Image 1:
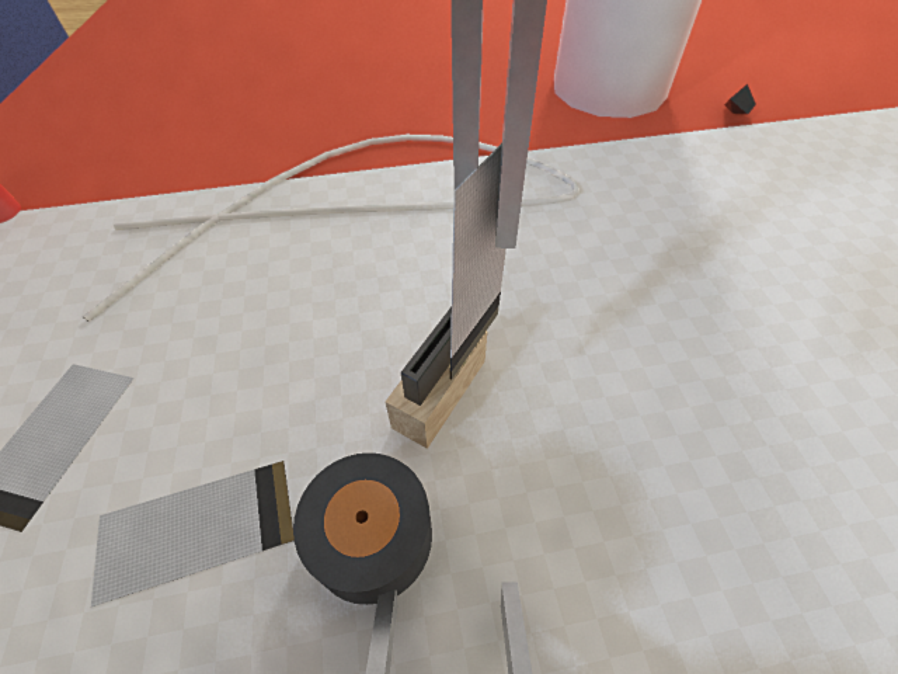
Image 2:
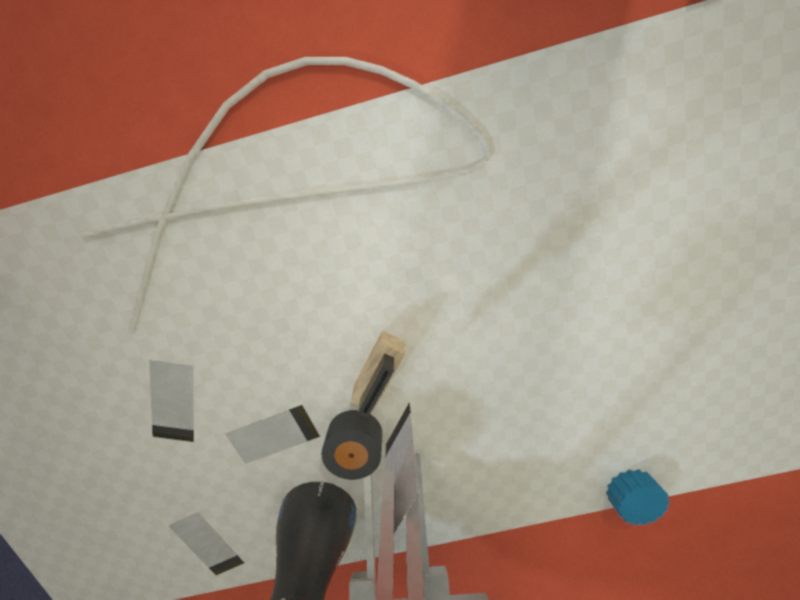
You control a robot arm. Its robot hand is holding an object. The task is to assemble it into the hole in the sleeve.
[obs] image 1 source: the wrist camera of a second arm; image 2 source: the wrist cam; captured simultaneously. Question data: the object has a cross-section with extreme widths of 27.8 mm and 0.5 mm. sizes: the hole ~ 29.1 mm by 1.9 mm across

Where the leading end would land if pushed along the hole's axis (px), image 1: [473, 369]

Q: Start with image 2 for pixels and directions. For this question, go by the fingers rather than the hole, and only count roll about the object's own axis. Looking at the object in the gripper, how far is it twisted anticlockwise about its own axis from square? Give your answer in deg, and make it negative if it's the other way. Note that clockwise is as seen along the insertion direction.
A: -26
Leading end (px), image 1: [475, 345]
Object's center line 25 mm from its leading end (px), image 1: [480, 282]
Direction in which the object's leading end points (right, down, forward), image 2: [-0.02, -0.24, 0.97]
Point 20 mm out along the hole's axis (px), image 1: [435, 297]

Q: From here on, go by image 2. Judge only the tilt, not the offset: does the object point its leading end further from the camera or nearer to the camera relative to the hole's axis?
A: Further

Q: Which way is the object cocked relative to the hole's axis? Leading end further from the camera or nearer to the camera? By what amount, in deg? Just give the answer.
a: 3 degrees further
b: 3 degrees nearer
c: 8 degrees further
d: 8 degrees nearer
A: a
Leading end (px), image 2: [397, 423]
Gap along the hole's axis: 12.6 mm
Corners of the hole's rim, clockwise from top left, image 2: [385, 370], [388, 372], [365, 413], [362, 412]
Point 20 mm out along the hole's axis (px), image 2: [373, 414]

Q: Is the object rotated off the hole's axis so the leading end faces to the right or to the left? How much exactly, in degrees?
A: 1 degree left
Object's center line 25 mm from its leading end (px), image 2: [398, 456]
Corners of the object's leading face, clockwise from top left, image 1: [495, 315], [496, 315], [452, 378], [451, 377]

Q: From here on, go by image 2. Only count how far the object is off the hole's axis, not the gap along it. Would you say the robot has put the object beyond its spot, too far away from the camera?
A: Yes
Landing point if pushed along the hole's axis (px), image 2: [397, 409]
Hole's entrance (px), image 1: [437, 338]
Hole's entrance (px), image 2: [375, 392]
